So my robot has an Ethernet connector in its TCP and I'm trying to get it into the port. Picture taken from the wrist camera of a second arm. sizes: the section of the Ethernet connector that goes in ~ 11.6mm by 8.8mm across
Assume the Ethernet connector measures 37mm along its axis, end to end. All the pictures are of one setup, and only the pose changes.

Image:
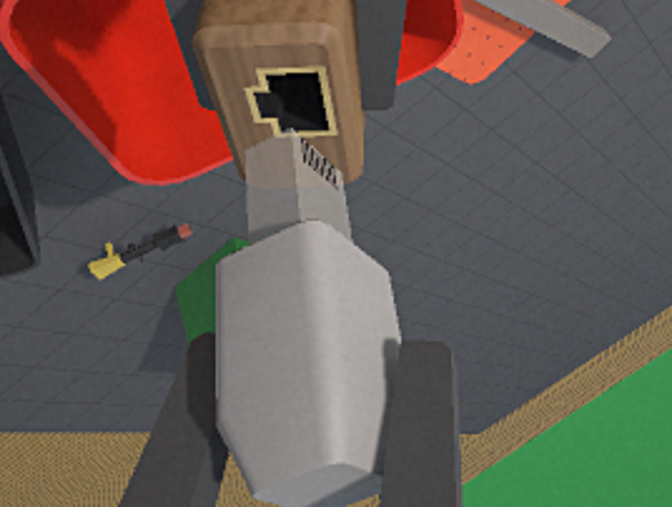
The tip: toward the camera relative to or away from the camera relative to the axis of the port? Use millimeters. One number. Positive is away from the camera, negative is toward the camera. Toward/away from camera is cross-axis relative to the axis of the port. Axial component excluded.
-1.7
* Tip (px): (294, 161)
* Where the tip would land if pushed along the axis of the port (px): (302, 95)
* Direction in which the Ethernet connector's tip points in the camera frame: [-0.18, -0.71, 0.69]
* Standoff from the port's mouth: 11.0 mm

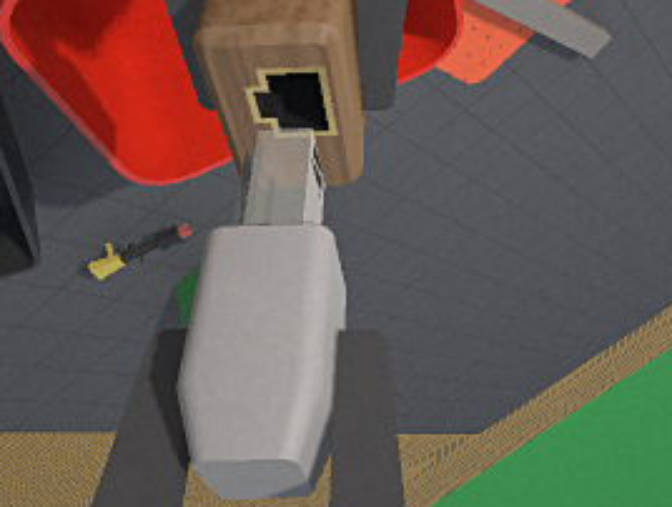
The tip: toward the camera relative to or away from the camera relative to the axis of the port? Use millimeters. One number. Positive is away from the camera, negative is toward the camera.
0.0
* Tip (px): (293, 156)
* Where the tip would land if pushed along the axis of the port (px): (299, 103)
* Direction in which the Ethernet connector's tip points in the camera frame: [-0.01, -0.72, 0.69]
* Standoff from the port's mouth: 9.1 mm

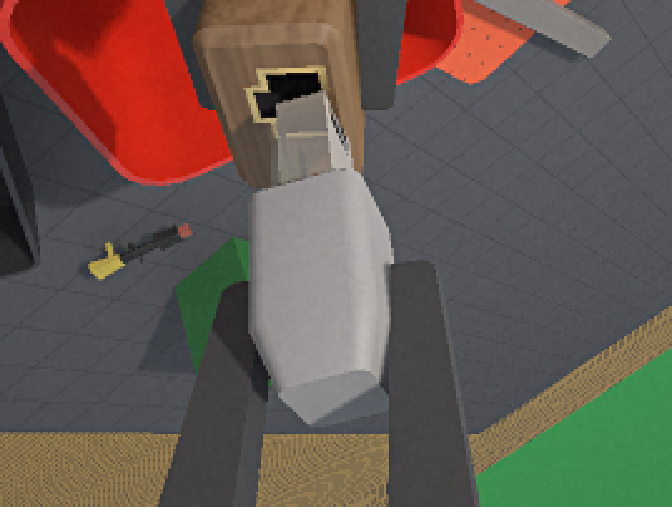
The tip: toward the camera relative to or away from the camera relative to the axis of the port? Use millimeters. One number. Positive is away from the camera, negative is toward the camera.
1.8
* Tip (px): (314, 123)
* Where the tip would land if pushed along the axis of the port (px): (315, 114)
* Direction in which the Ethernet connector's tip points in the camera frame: [-0.15, -0.71, 0.69]
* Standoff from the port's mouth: 1.7 mm

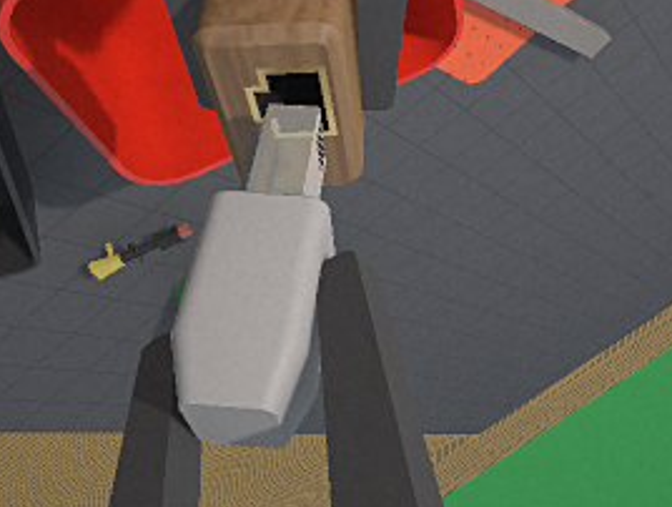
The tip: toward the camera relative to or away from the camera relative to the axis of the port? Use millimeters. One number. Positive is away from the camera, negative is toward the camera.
1.4
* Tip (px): (298, 132)
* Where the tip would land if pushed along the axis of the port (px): (301, 110)
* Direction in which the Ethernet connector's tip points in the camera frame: [0.07, -0.73, 0.68]
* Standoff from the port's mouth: 3.8 mm

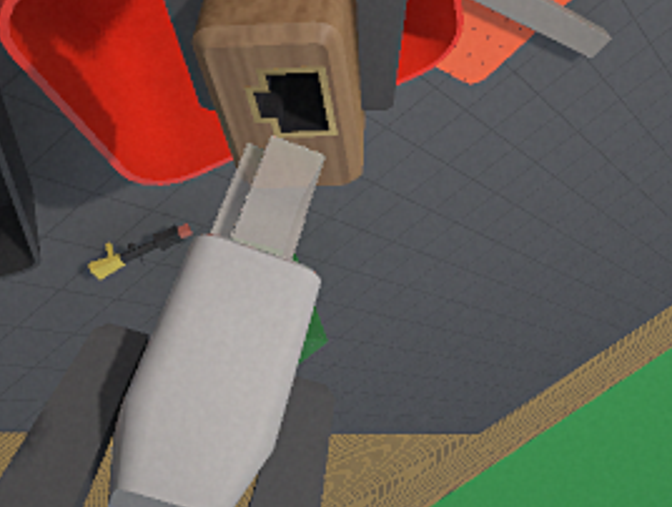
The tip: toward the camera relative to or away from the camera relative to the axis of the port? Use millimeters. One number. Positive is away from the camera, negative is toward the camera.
-2.7
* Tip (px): (287, 168)
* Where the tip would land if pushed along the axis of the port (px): (296, 89)
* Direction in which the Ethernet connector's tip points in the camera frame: [0.18, -0.72, 0.67]
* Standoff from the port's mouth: 13.0 mm

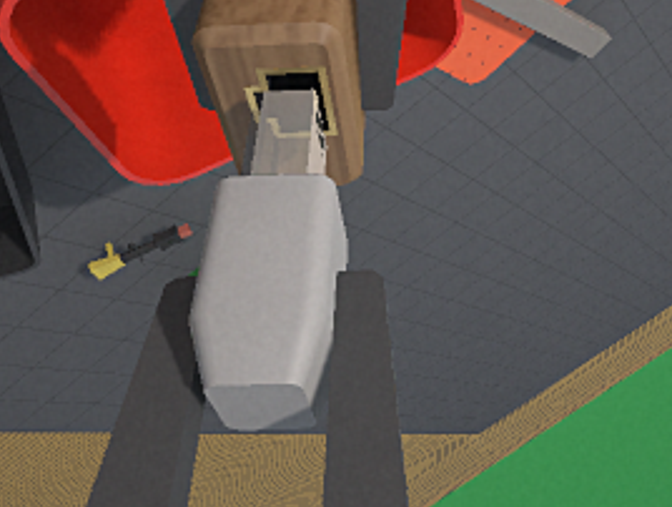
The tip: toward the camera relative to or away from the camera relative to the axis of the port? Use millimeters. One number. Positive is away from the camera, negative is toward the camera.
0.0
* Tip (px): (296, 118)
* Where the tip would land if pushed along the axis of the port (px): (298, 103)
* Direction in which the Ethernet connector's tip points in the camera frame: [-0.01, -0.72, 0.69]
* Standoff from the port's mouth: 2.7 mm

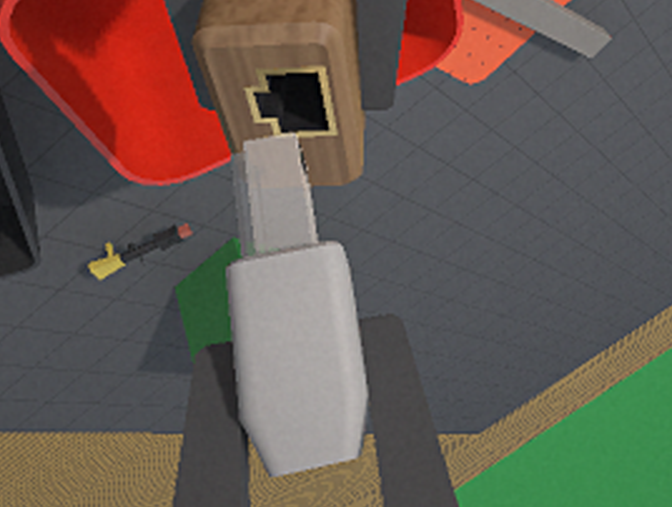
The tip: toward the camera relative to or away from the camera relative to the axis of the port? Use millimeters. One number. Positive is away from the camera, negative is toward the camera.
2.5
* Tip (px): (275, 151)
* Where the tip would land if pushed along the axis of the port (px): (281, 113)
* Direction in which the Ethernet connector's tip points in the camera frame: [-0.20, -0.88, 0.42]
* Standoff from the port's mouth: 6.6 mm

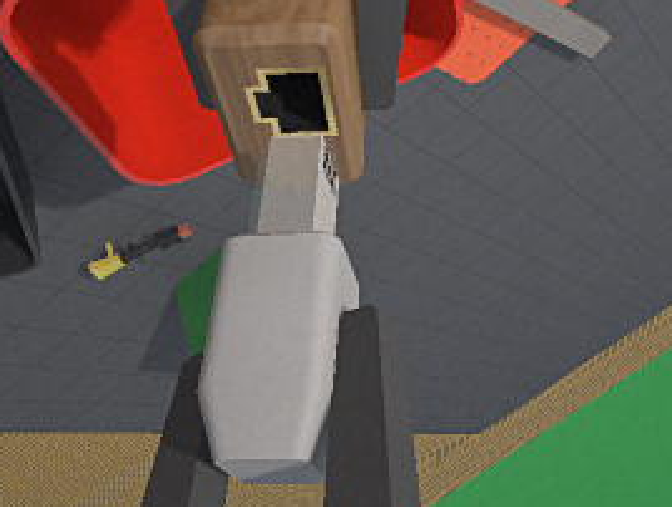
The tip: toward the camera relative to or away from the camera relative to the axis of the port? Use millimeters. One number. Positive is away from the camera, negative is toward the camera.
2.8
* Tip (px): (306, 157)
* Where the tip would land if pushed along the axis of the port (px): (310, 118)
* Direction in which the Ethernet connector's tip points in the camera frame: [0.01, -0.77, 0.63]
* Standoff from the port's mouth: 6.9 mm
